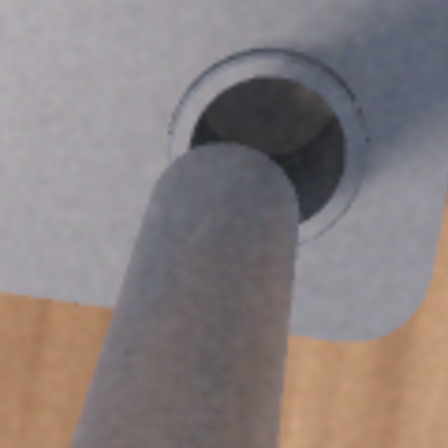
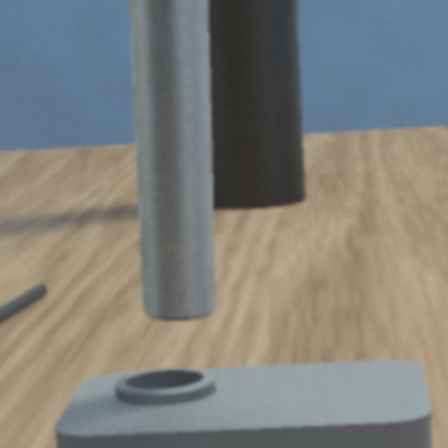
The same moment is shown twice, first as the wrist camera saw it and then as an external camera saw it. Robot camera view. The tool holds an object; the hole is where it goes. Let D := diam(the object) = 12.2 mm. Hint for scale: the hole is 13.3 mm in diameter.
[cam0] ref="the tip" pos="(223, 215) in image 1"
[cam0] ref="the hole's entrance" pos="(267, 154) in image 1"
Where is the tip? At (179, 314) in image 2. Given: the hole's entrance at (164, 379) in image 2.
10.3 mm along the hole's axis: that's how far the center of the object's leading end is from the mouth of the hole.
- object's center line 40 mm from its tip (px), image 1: (180, 424)
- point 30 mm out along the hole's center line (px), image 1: (266, 278)
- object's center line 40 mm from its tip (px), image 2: (170, 62)
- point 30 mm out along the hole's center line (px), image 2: (149, 197)
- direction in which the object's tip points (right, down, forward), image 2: [0.02, 0.94, 0.35]
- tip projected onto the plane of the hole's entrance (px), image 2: (184, 375)
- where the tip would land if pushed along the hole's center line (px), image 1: (226, 176)

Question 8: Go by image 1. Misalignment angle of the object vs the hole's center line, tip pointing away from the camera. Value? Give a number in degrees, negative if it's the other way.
0

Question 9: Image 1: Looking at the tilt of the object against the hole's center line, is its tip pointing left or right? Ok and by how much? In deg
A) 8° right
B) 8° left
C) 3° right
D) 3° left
C

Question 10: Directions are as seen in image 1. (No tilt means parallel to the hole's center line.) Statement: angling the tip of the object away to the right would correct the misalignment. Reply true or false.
false

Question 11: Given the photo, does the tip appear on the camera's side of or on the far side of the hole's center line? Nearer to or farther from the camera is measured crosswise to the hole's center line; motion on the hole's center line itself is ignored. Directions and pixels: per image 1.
far side

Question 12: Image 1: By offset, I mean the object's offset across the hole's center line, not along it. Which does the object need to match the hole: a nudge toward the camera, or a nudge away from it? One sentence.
It needs a nudge toward the camera.
